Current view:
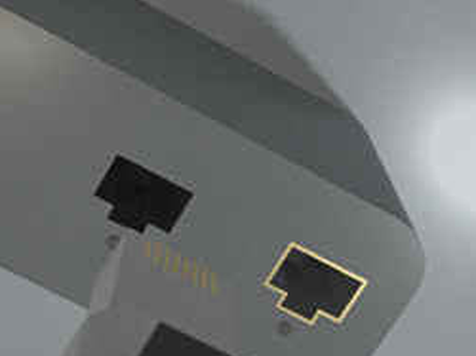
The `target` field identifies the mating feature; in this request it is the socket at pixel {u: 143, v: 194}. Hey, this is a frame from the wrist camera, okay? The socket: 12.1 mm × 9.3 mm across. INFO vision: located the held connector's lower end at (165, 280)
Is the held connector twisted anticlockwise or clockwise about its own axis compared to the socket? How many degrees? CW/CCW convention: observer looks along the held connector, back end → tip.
0°
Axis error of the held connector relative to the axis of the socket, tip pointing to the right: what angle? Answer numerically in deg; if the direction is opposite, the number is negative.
2
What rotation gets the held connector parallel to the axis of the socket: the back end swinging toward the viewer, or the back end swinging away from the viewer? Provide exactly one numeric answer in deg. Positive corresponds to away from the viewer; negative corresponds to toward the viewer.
0
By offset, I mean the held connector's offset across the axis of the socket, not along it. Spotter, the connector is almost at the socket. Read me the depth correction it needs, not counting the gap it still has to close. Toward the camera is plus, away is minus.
-9.2 mm
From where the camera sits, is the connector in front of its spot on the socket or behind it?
in front
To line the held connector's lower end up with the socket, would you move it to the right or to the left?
Left
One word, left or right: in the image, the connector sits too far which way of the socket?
right
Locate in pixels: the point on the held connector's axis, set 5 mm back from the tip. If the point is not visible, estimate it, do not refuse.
(161, 311)
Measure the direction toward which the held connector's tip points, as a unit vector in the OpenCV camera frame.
[0.02, -0.23, 0.97]
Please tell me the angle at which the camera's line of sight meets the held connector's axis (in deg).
32°
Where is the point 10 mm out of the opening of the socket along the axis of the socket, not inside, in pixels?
(138, 230)
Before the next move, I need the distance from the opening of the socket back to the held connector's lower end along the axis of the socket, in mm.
35.7 mm
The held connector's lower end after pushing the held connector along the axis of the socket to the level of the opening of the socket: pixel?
(176, 135)
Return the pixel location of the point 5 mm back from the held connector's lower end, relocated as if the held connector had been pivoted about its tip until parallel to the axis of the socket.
(163, 311)
